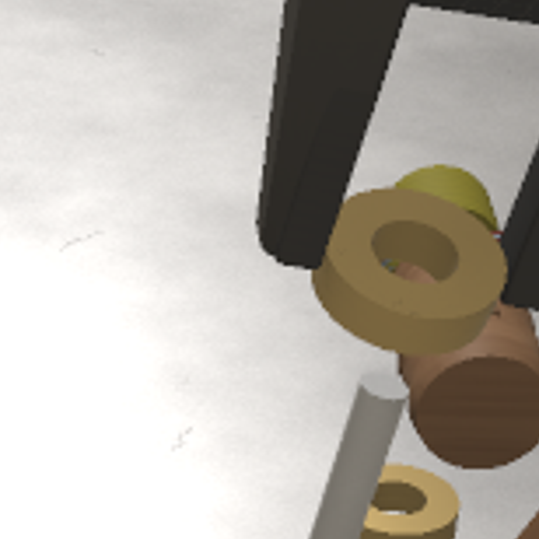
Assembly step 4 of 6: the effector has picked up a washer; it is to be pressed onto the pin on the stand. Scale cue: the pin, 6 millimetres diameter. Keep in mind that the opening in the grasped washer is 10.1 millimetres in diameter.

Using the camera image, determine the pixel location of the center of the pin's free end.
[384, 385]

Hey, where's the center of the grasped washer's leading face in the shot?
[399, 290]

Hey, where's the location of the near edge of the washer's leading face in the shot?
[378, 349]

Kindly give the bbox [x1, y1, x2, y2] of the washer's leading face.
[311, 228, 488, 357]

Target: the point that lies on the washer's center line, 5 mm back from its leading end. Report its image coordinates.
[412, 258]

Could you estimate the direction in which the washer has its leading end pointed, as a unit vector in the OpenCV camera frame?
[-0.14, 0.62, 0.77]

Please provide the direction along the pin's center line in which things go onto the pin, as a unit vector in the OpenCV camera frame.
[-0.18, 0.80, 0.57]

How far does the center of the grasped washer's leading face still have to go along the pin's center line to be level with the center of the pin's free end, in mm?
13.6 mm

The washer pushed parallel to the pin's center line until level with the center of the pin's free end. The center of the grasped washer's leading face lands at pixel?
[367, 390]

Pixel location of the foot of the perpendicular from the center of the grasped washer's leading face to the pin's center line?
[417, 286]

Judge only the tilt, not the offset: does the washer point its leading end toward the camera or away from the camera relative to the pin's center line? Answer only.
away

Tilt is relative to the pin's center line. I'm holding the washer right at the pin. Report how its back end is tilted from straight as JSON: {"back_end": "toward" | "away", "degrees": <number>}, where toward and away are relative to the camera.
{"back_end": "toward", "degrees": 16}
